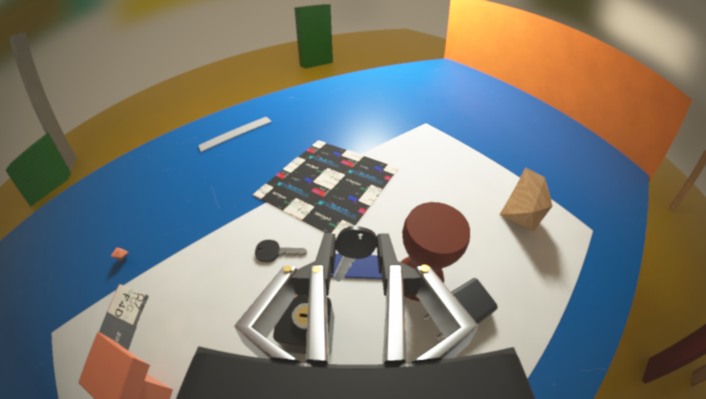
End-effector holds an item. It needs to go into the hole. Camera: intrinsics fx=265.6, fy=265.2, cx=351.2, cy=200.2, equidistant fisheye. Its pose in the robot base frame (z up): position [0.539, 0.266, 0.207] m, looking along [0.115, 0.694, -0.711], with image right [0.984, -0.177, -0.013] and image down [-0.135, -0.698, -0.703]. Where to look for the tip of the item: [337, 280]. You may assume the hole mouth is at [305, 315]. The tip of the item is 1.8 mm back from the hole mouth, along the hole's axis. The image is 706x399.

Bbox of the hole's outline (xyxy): [299, 313, 312, 318]
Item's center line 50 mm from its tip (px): [362, 230]
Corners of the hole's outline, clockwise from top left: [299, 313], [312, 314], [311, 318], [299, 317]
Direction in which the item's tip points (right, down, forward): [-0.32, 0.77, 0.55]
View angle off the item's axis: 40°
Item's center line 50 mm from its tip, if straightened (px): [332, 238]
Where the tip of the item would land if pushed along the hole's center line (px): [338, 281]
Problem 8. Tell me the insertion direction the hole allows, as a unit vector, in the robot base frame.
[0.00, 0.00, -1.00]
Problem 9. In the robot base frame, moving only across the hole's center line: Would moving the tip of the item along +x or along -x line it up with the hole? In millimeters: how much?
-x, 25.3 mm
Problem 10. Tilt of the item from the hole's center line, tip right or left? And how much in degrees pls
Left, 21°
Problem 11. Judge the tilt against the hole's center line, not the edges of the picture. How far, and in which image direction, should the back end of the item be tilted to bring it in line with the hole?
21° to the left
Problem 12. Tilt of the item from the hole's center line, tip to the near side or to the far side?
Near side
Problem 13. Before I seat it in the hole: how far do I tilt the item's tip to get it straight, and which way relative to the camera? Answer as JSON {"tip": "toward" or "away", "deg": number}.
{"tip": "away", "deg": 3}
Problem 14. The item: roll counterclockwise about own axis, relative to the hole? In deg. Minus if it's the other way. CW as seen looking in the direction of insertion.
2
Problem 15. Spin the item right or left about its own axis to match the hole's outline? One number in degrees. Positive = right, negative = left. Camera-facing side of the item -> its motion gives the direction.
-2
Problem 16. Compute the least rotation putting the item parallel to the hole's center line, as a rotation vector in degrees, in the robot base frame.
[6, -21, 0]
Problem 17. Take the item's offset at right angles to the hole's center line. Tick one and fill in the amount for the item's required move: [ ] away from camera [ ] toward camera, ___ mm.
Toward camera, 19.4 mm
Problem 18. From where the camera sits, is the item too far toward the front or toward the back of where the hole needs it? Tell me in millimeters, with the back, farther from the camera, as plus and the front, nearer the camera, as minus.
+19.4 mm
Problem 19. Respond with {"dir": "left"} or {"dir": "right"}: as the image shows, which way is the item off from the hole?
{"dir": "right"}
